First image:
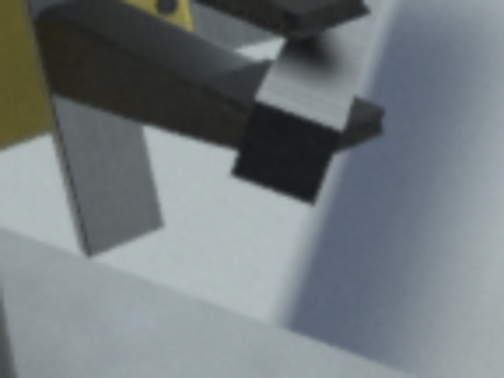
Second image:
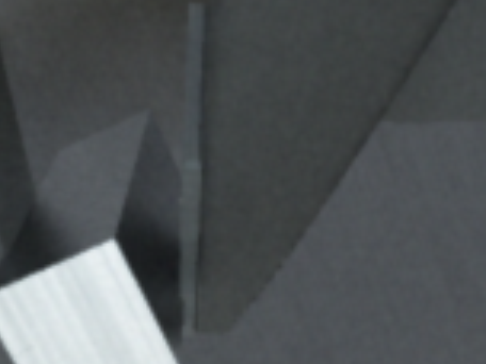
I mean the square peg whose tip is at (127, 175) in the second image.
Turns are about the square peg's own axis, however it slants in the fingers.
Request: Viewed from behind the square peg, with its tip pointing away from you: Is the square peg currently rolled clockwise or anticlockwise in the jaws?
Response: anticlockwise
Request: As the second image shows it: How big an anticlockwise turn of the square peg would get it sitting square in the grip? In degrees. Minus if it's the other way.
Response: -27
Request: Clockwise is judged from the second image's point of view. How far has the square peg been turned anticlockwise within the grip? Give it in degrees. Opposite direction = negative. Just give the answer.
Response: 27
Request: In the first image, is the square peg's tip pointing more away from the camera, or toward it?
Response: toward
